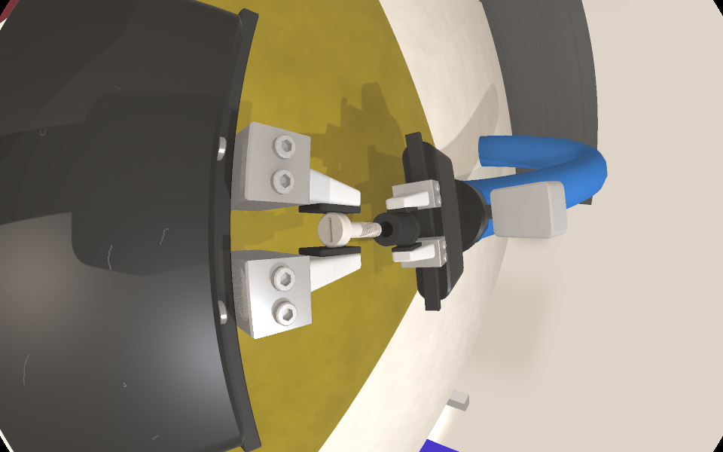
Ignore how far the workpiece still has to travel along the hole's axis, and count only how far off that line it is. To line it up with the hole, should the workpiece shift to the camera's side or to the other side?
the other side
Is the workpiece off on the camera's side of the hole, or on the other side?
the camera's side
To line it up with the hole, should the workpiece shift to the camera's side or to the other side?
the other side
